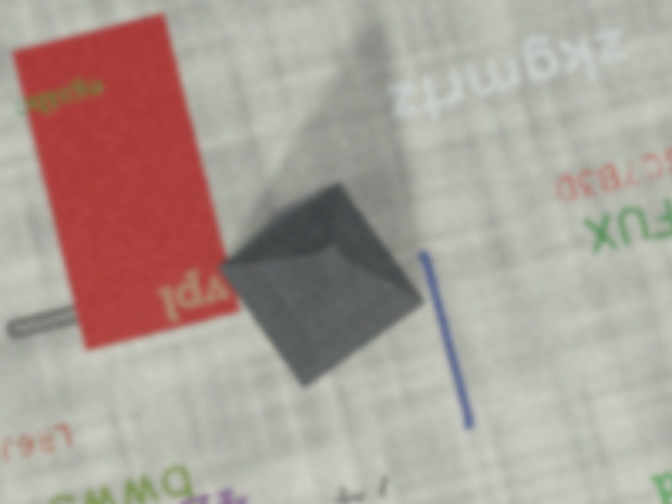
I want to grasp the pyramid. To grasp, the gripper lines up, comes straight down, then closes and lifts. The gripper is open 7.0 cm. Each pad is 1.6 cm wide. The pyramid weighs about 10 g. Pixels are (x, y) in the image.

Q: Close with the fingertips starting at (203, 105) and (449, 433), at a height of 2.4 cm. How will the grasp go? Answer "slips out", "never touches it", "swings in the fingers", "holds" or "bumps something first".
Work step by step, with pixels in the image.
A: Way in: clear.
The fingers overlap it by 1.3 cm from their tips.
Width at the pads: 1.1 cm
Once gripped, the pads press on it about 20° from head-on.
Weight: about 10 g
Center of mass: (323, 277), 0.0 cm horizontally from the middle of where it's gripped
The pads can hold that.
Answer: holds
